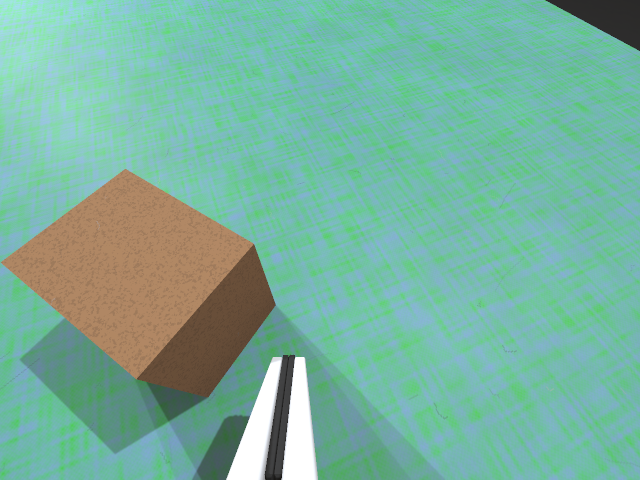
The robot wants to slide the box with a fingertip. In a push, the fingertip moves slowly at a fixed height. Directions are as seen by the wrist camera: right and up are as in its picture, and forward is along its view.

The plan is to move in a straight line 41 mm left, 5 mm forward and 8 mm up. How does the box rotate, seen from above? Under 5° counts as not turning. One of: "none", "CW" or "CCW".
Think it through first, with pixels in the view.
The push goes from [289, 370] to [176, 342].
In the view, it goes mostly left.
The center of mass is at [168, 288]. Projected to the push's height, it's at [155, 276].
The push's line passes below the center of mass.
Pushing left, below the center of mass, turns it clockwise.
Answer: CW
